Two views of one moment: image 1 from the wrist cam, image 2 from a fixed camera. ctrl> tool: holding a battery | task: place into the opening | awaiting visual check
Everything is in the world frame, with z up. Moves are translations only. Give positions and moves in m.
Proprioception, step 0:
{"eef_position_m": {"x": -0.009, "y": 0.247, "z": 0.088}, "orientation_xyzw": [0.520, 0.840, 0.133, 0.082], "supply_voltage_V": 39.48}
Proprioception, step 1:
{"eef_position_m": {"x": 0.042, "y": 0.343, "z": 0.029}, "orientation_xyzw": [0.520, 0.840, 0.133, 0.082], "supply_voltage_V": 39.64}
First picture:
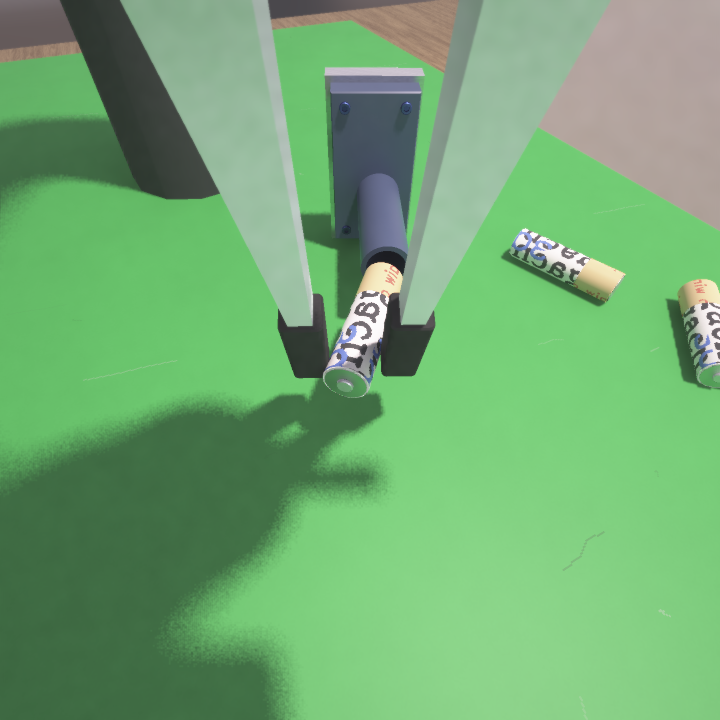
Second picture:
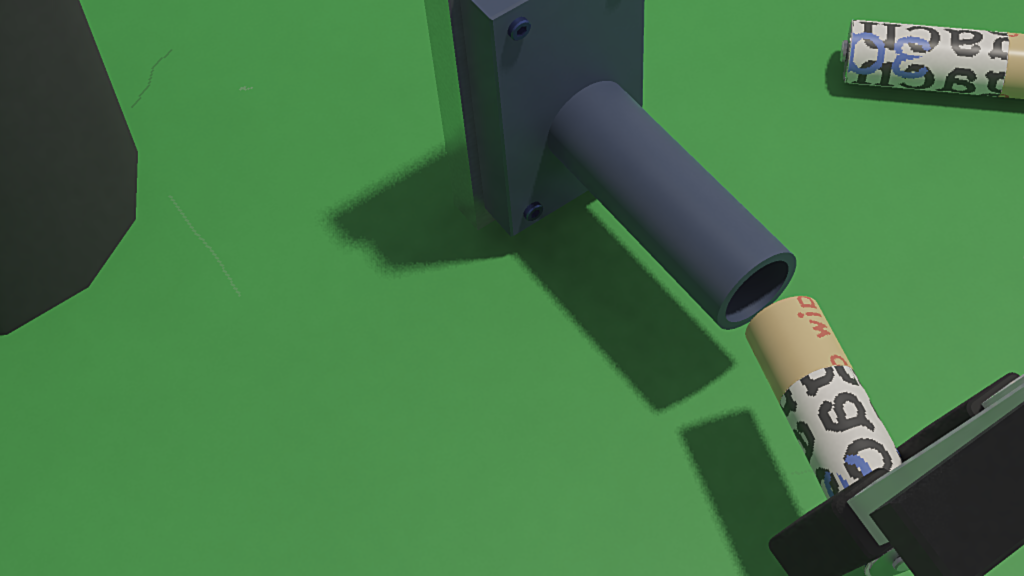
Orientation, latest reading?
[0.520, 0.840, 0.133, 0.082]
